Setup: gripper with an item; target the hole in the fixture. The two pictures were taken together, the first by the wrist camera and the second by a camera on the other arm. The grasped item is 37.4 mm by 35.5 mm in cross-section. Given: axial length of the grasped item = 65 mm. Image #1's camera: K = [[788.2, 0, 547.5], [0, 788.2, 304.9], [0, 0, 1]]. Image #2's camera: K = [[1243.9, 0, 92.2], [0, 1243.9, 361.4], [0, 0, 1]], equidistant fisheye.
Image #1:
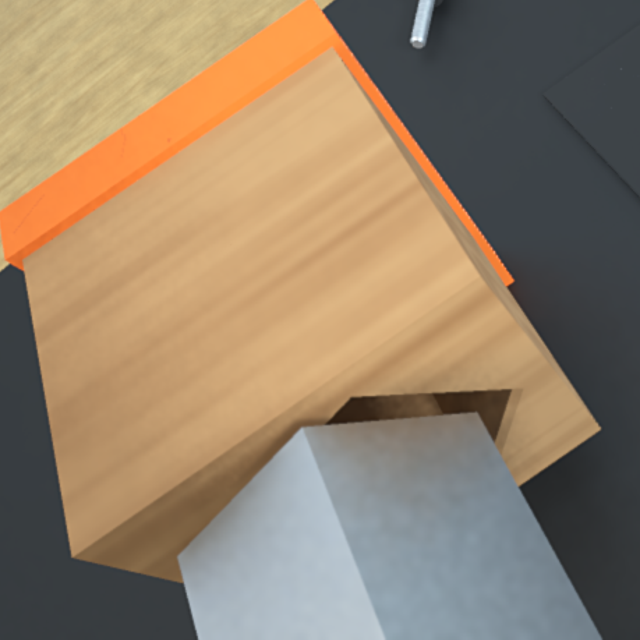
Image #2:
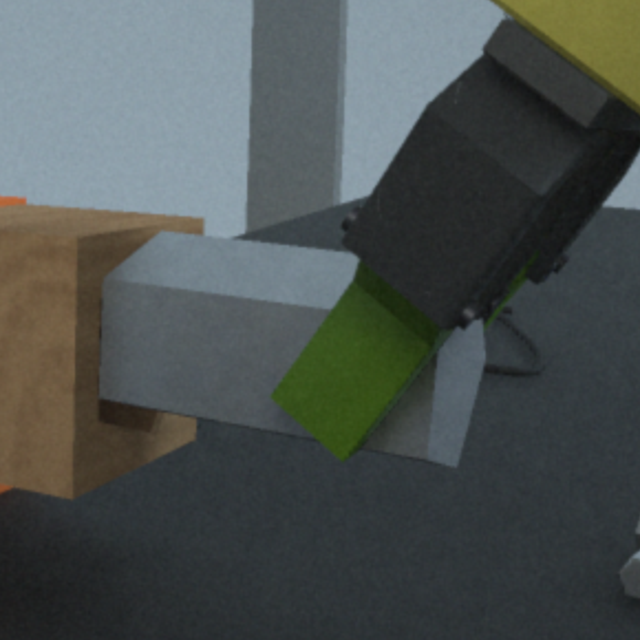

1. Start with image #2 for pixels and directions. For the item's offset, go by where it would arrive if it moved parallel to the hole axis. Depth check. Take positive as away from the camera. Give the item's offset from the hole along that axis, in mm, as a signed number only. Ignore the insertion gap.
-5.3
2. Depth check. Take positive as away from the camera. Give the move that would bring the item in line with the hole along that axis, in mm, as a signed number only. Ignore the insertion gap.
+5.3
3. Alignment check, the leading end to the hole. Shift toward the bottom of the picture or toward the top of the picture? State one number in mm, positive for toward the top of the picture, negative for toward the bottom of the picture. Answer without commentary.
-4.6
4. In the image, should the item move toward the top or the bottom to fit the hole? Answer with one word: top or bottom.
bottom
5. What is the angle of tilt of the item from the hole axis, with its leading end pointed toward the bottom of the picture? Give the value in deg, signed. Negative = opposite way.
-1
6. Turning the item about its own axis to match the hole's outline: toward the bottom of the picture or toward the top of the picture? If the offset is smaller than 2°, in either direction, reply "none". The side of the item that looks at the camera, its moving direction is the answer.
none
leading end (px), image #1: (347, 500)
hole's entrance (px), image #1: (389, 480)
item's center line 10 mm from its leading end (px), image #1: (375, 571)
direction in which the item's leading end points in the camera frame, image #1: [-0.47, -0.70, 0.53]
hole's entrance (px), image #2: (142, 349)
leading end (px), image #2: (142, 326)
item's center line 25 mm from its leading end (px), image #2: (256, 344)
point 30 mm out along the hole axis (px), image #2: (278, 368)
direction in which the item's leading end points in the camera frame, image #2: [-0.85, -0.15, 0.51]
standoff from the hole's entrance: 2.0 mm
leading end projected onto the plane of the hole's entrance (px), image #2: (133, 325)
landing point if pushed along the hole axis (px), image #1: (341, 487)
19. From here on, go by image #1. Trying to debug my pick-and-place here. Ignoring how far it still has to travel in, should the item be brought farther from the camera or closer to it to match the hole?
Farther
